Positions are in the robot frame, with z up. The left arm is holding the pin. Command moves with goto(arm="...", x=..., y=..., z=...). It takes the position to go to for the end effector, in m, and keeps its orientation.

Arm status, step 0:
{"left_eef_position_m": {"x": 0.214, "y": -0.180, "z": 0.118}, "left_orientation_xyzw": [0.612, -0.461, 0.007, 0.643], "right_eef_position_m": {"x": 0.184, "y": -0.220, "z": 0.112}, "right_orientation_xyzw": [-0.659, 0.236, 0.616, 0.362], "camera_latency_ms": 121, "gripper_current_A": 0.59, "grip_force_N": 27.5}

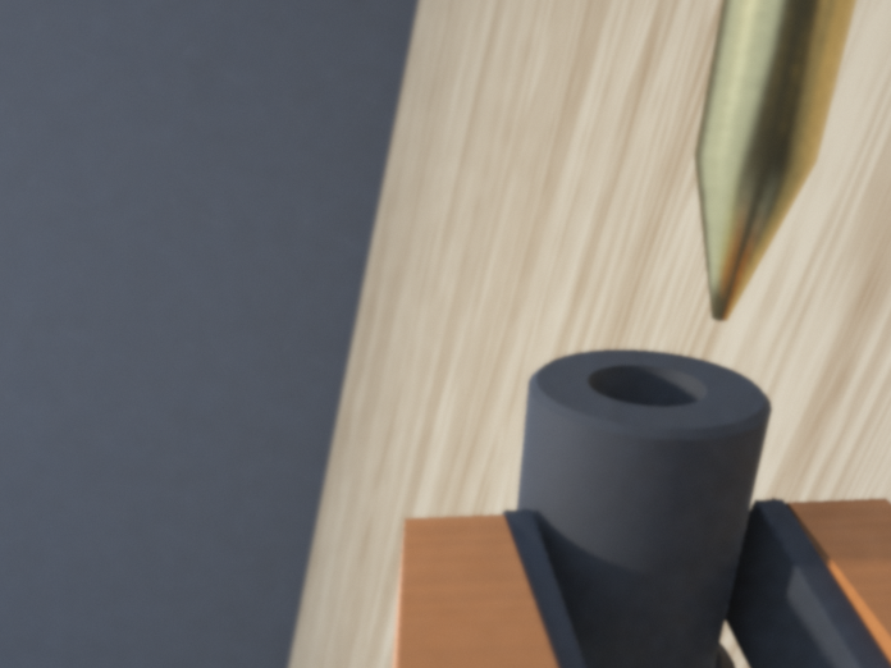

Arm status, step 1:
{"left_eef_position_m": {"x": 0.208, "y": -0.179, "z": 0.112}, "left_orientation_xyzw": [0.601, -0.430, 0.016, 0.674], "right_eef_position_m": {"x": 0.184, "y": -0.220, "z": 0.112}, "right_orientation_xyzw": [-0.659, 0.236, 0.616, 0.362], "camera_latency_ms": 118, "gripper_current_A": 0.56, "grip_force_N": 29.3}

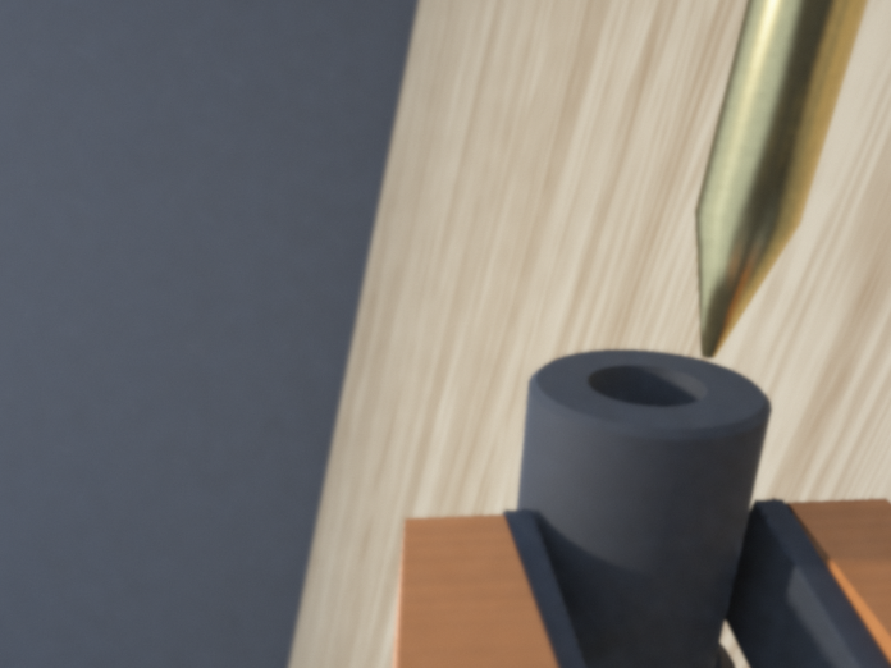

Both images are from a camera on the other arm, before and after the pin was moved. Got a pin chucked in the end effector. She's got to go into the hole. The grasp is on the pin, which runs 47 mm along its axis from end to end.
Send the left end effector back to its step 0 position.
goto(arm="left", x=0.214, y=-0.180, z=0.118)
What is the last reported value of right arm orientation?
[-0.659, 0.236, 0.616, 0.362]
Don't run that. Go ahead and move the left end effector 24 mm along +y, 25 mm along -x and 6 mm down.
goto(arm="left", x=0.183, y=-0.155, z=0.106)
